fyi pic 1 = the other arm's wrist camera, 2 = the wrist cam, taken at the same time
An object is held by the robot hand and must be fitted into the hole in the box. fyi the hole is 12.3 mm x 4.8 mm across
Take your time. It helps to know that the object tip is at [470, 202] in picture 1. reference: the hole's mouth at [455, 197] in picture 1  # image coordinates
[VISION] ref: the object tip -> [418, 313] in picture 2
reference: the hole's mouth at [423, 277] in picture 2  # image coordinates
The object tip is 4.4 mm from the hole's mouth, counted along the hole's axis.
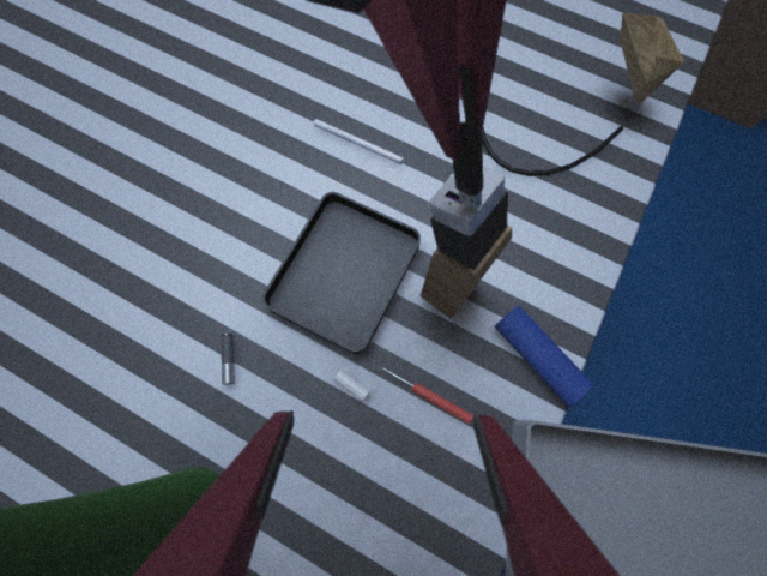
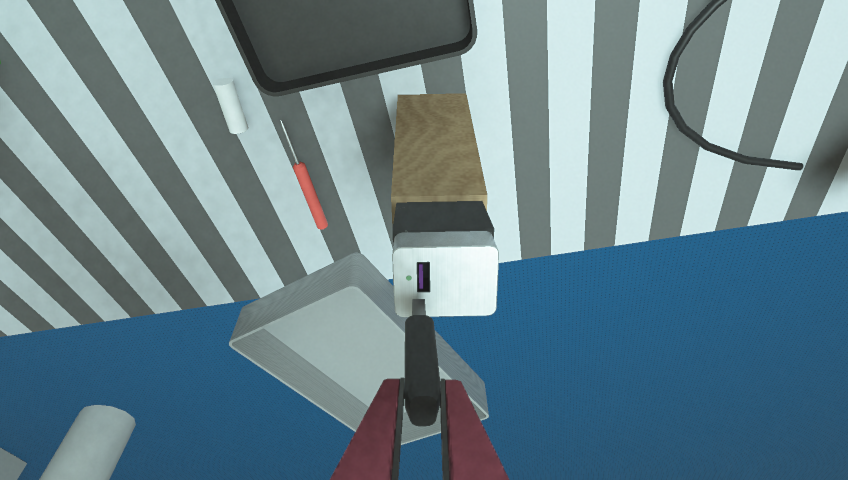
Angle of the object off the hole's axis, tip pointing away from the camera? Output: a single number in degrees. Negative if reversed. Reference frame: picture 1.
-1
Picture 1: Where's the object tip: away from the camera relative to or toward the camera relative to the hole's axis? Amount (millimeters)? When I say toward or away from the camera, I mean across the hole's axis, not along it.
toward, 9.4 mm
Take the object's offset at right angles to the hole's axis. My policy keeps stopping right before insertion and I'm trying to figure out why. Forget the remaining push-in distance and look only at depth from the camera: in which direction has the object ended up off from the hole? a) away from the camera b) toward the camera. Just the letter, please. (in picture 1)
b
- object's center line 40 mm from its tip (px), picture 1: [466, 144]
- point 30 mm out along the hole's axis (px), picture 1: [449, 157]
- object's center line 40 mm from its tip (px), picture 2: [422, 388]
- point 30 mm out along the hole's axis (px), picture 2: [424, 323]
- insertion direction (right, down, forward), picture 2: [-0.01, -0.38, 0.93]
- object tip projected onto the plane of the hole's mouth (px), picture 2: [418, 307]
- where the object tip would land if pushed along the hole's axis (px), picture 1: [471, 207]
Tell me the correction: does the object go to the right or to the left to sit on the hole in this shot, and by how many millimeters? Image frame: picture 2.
To the right, 2.0 millimeters
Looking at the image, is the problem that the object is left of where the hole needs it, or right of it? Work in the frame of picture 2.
It's left of it.
